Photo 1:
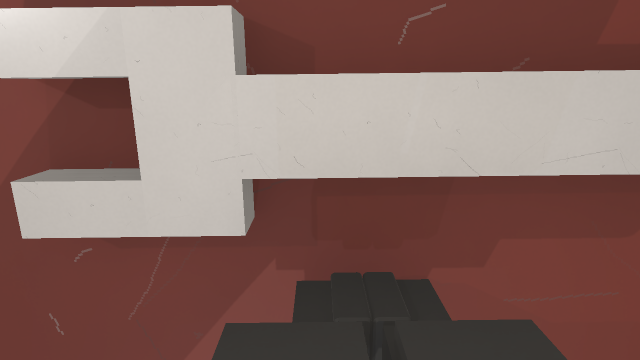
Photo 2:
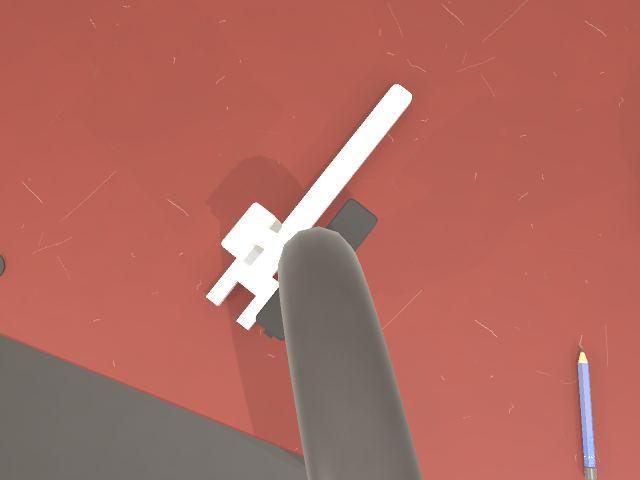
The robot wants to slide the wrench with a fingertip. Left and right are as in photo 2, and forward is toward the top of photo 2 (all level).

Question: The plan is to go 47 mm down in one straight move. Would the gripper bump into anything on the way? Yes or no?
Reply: Yes
